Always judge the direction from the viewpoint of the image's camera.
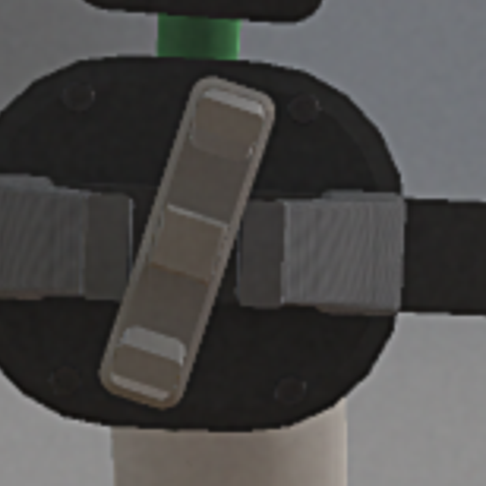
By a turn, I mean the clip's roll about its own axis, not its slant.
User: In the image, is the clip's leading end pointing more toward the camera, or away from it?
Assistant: Toward
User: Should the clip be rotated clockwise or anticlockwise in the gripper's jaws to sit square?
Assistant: Anticlockwise
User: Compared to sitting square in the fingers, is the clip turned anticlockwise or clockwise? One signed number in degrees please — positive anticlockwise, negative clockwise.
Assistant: -16
